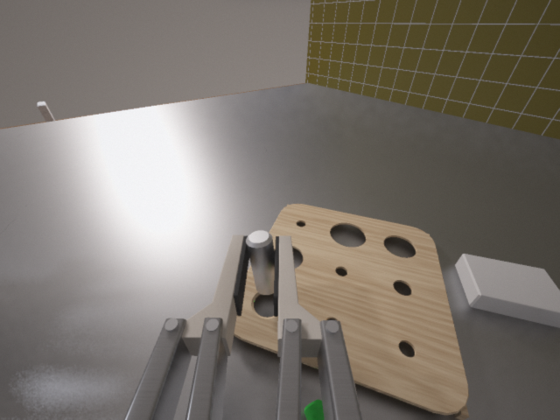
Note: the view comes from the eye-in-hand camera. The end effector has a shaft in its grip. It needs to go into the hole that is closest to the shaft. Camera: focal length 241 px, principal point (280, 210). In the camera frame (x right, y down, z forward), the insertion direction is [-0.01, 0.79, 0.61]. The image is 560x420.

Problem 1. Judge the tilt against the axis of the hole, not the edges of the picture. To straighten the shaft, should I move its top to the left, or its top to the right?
Top to the right

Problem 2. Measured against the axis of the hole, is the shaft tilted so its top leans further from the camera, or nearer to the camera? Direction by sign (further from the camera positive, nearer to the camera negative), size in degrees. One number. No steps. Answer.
7

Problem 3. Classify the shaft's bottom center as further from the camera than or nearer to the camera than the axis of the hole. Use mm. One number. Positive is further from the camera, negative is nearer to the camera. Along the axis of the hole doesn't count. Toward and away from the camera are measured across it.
4.6
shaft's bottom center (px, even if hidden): (267, 287)
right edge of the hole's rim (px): (281, 302)
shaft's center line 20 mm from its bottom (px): (263, 263)
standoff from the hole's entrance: 9.5 mm
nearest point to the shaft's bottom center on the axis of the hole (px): (267, 294)
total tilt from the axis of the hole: 9°
